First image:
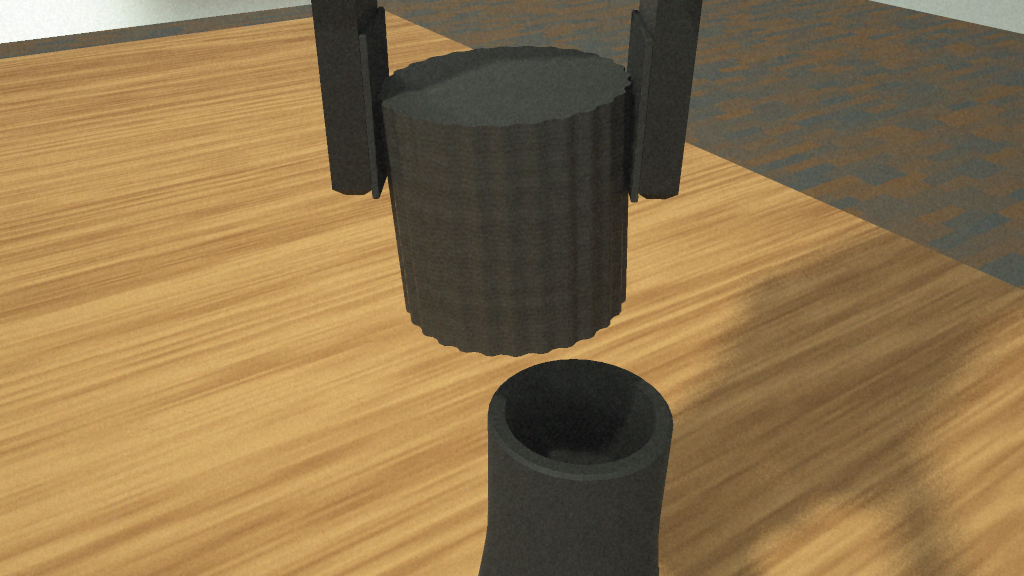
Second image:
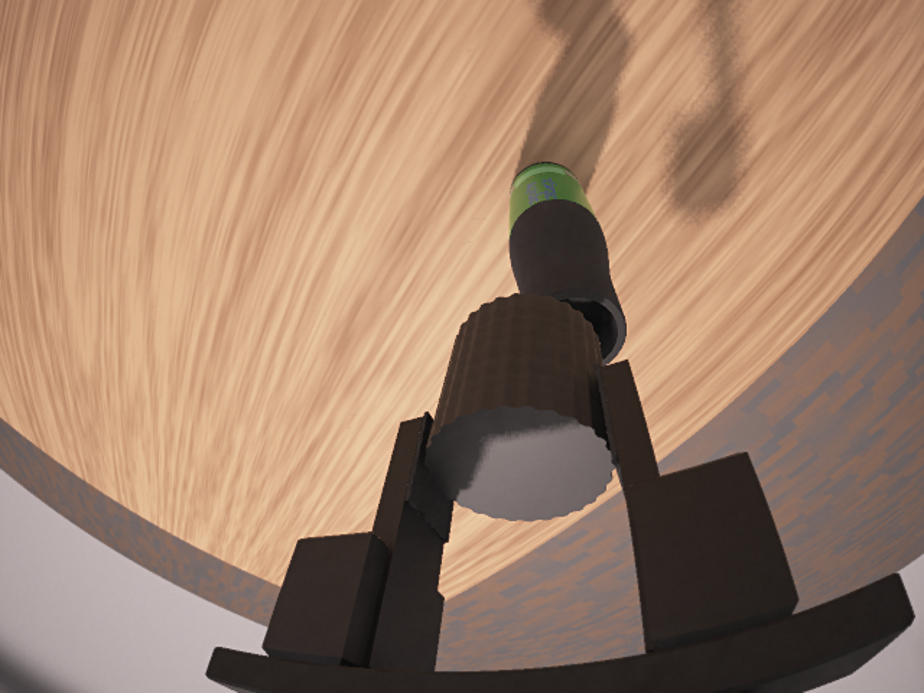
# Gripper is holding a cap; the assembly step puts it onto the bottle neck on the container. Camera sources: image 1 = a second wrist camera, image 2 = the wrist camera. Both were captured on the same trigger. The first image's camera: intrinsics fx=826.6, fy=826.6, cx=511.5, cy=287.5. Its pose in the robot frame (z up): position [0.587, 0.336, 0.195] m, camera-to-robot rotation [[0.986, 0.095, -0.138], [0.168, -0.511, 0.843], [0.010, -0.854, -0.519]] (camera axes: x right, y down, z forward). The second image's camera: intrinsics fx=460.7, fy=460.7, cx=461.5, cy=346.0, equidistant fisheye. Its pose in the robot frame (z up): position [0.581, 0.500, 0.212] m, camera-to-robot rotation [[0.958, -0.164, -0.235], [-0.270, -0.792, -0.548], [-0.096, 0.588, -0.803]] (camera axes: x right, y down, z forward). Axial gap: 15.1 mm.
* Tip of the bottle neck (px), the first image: (580, 411)
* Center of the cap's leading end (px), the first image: (515, 291)
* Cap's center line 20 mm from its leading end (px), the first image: (508, 166)
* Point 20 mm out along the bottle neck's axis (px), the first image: (587, 297)
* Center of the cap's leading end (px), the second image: (527, 356)
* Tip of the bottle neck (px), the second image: (574, 336)
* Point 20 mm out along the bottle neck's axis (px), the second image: (583, 388)
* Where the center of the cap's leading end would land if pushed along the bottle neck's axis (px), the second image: (526, 319)
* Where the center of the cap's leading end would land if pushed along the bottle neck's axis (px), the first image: (514, 373)
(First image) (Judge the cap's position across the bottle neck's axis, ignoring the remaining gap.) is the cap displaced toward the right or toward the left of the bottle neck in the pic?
toward the left
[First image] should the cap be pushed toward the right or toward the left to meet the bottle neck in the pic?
toward the right
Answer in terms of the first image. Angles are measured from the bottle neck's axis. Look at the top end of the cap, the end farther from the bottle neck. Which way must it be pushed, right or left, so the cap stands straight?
Right
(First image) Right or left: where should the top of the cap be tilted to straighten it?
right
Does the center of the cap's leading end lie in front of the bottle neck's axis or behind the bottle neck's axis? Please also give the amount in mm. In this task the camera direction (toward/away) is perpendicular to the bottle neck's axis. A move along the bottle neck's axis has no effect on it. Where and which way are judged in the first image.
9 mm behind
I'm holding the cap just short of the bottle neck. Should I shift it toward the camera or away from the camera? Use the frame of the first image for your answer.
I should shift it toward the camera.
